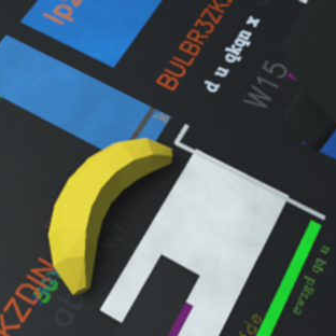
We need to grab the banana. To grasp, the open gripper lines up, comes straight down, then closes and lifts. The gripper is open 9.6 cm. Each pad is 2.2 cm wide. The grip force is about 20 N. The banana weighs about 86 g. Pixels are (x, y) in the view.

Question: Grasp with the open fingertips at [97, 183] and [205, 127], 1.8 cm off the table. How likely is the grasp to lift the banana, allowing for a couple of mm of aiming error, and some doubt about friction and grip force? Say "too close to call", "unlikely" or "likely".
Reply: unlikely
